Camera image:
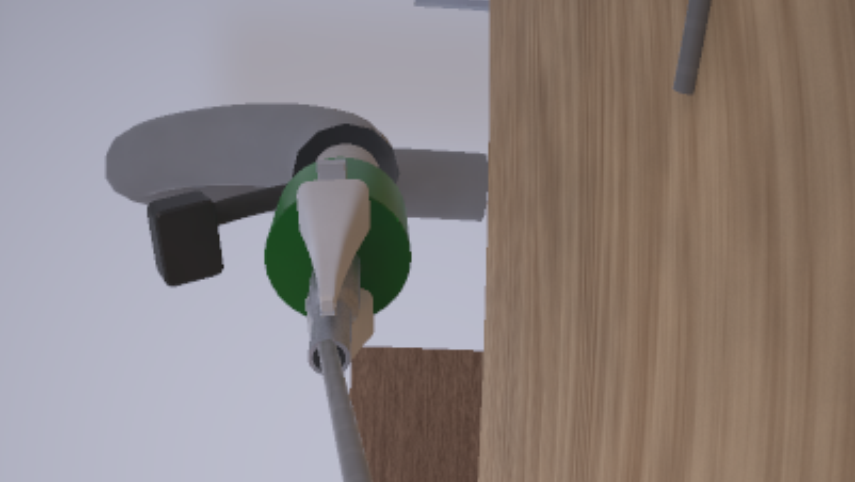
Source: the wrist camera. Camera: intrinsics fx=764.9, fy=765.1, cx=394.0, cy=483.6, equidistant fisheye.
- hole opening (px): [329, 358]
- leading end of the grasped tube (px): [327, 348]
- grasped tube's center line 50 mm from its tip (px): [338, 396]
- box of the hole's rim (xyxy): [312, 344, 345, 372]
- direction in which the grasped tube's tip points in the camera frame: [-0.14, -0.44, 0.89]
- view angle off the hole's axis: 32°
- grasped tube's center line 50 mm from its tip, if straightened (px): [320, 434]
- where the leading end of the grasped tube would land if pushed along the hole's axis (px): [327, 340]
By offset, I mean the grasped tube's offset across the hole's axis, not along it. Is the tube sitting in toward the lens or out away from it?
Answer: in
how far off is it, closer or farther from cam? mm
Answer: closer, 7.5 mm
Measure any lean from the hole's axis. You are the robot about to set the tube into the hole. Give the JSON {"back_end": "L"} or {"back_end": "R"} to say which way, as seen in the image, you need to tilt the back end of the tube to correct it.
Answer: {"back_end": "L"}
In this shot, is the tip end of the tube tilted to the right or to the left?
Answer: It's tilted to the left.
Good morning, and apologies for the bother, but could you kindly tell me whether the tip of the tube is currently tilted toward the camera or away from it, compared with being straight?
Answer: Away
